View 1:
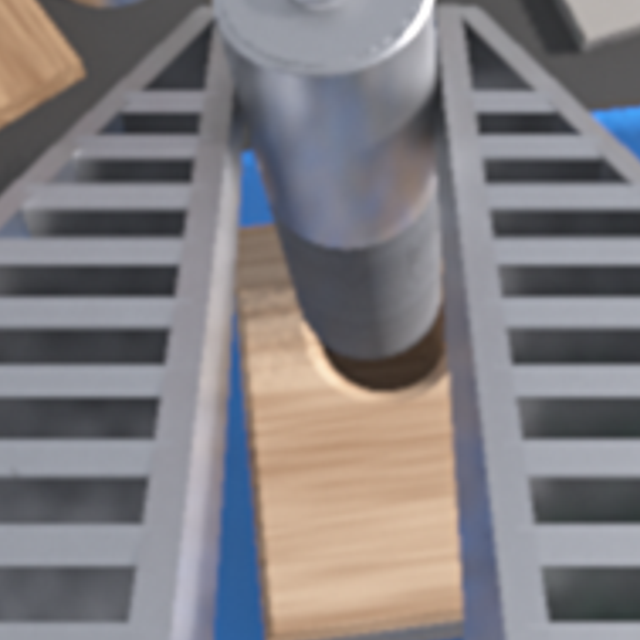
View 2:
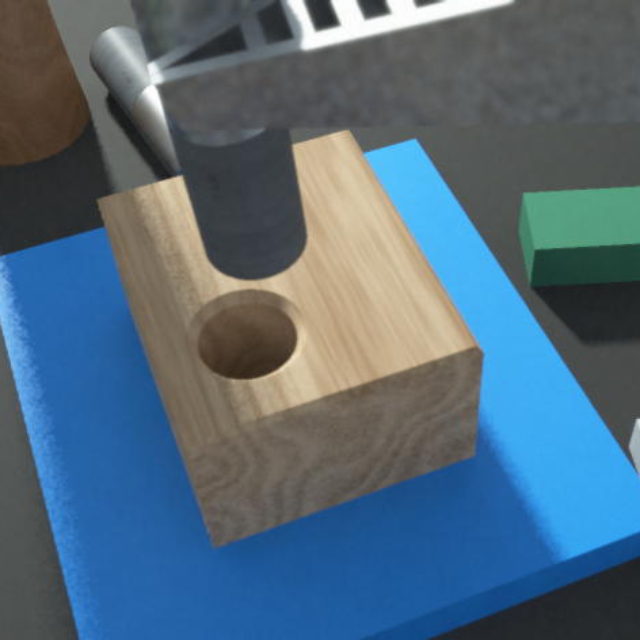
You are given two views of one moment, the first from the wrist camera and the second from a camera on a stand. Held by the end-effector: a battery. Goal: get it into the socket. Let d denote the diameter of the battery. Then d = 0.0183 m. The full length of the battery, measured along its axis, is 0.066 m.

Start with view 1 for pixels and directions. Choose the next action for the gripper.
Swing the battery's upper end 5 deg to the right and 3 deg toward the viewer, pivoting on its leading end. Move the battery 2.4 mm to the right and 4.6 mm away from the viewer. Then slide it straight in.
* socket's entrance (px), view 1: (383, 323)
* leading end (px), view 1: (368, 290)
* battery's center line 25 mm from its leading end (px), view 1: (354, 201)
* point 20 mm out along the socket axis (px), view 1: (388, 277)
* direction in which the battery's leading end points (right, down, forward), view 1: [0.08, 0.53, 0.85]
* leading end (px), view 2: (256, 240)
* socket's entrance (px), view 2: (246, 333)
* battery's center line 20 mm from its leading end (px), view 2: (237, 160)
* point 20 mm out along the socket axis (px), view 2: (234, 262)
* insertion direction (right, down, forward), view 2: [0.02, 0.62, 0.78]
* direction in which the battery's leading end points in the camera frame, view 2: [0.06, 0.54, 0.84]
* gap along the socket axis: 27.1 mm
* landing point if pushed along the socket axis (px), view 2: (270, 339)
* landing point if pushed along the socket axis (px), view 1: (364, 352)
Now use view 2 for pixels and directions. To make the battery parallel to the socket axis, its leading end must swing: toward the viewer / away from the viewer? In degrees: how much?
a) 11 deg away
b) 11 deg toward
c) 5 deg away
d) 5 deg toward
d
